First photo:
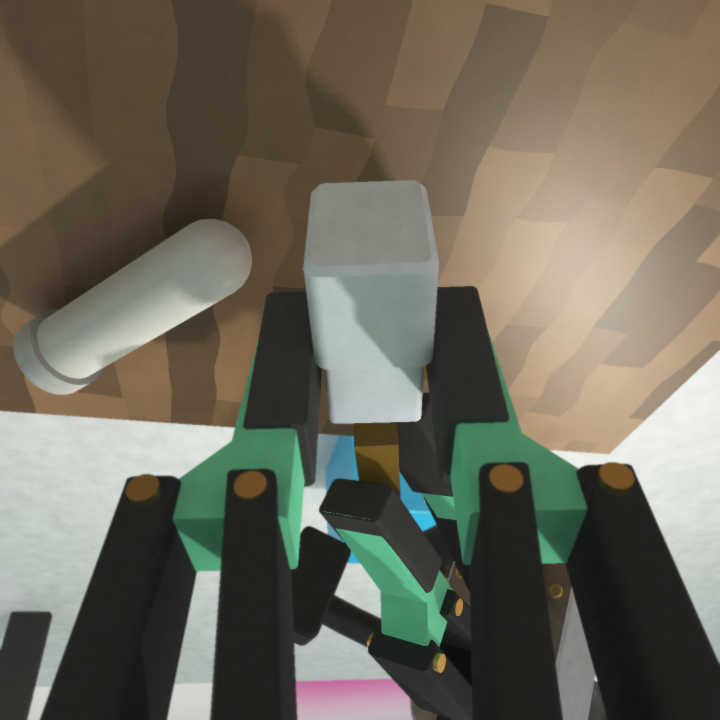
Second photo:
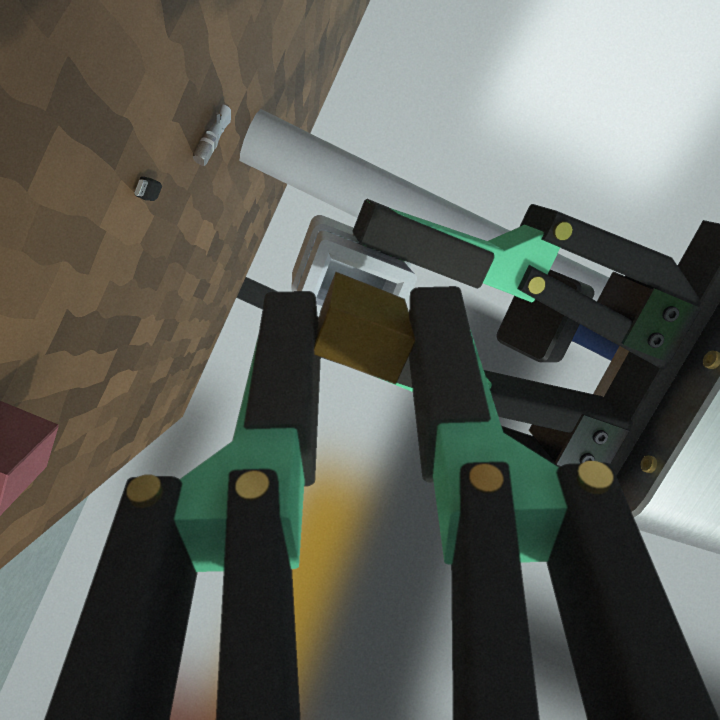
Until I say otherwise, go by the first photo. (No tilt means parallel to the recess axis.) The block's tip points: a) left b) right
a
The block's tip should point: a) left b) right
b
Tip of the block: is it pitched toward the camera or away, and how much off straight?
Toward, 5°
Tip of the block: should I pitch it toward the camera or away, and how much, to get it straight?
Away, 5°
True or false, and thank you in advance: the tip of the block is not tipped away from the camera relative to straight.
True
